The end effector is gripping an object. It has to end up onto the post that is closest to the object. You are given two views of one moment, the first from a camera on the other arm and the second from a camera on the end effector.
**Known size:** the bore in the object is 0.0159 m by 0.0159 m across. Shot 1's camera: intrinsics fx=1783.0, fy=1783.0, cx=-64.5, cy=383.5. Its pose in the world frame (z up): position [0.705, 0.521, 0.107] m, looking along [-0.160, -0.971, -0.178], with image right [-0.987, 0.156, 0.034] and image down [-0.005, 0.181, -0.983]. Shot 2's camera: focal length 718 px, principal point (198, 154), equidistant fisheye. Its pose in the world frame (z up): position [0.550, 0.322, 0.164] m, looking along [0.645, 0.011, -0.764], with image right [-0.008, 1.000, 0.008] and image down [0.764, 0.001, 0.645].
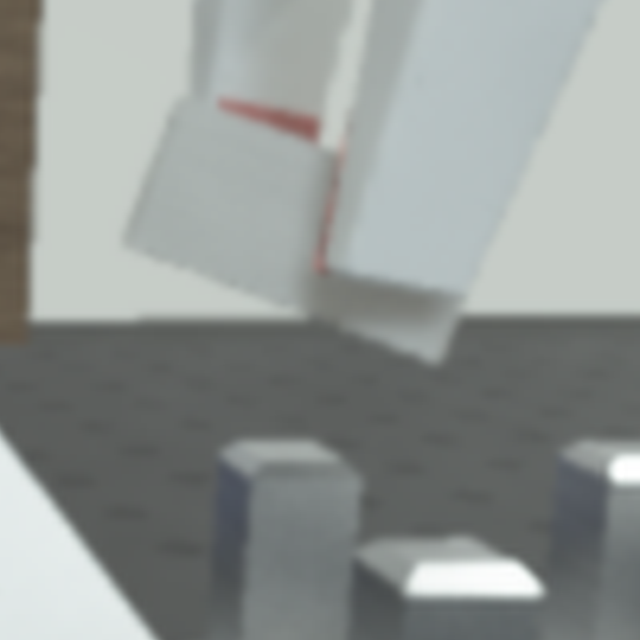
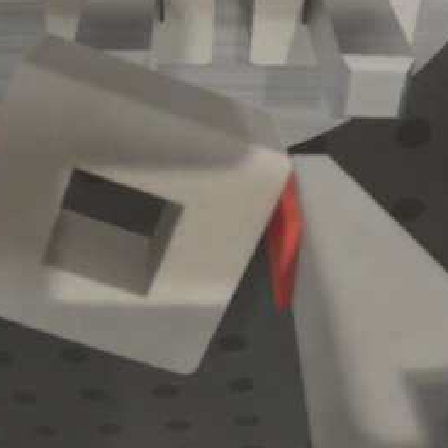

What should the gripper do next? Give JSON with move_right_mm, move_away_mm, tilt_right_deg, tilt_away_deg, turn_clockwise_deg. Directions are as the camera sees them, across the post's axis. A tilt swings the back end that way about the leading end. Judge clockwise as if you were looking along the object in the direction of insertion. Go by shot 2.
{"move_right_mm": -3.7, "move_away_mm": -3.6, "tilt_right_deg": 3, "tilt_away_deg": 19, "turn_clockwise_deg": -20}
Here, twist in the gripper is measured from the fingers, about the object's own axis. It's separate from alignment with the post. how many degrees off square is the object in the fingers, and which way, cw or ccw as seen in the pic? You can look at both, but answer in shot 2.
20° cw
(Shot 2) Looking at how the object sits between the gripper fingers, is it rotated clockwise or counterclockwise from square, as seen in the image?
Clockwise
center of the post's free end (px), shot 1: (288, 450)
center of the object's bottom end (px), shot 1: (276, 301)
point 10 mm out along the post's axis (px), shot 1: (294, 374)
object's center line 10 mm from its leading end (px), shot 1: (306, 225)
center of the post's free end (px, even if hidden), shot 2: (111, 90)
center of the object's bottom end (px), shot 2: (121, 182)
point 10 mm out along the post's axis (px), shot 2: (106, 124)
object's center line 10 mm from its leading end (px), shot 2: (116, 209)
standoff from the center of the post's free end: 19.8 mm
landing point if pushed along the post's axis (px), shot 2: (129, 108)
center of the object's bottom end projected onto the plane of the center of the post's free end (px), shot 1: (266, 456)
